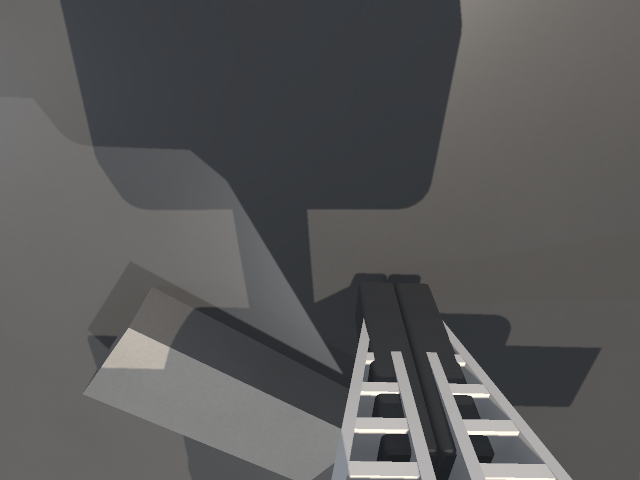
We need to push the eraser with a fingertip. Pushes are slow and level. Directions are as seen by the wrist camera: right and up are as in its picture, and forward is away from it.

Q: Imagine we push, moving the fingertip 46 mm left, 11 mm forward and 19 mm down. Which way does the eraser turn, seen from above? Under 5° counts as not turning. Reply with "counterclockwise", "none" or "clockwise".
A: counterclockwise
